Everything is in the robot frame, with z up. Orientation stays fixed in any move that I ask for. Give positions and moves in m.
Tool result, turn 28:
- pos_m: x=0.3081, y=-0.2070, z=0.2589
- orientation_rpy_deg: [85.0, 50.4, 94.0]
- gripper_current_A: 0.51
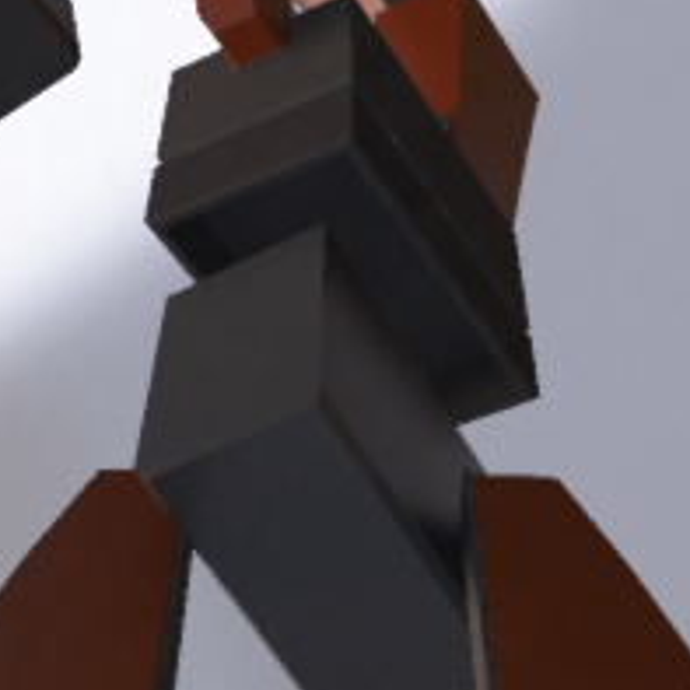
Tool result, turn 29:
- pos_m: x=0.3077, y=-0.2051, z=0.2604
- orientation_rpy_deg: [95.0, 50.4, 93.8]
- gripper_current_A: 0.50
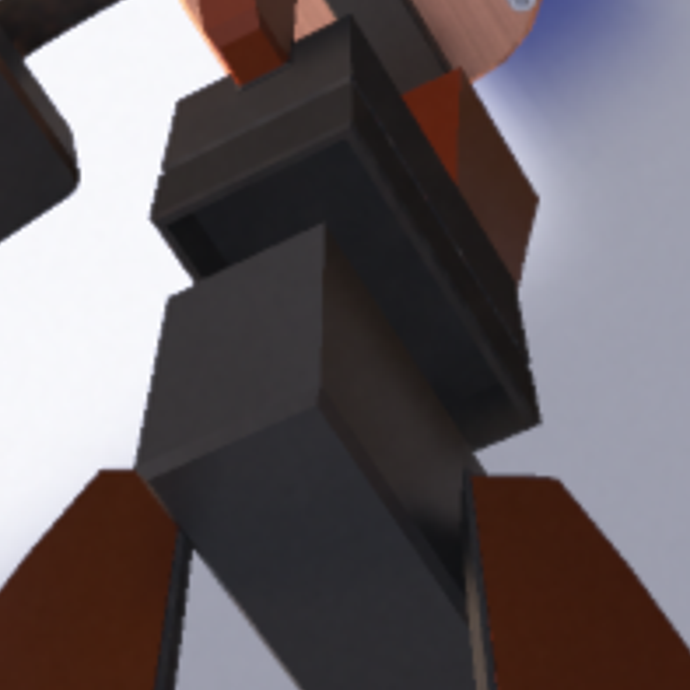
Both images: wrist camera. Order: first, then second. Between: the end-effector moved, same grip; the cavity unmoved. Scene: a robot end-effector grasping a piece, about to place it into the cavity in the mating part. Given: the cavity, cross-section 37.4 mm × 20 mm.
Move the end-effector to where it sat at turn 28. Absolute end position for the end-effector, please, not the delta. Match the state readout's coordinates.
x=0.3081, y=-0.2070, z=0.2589
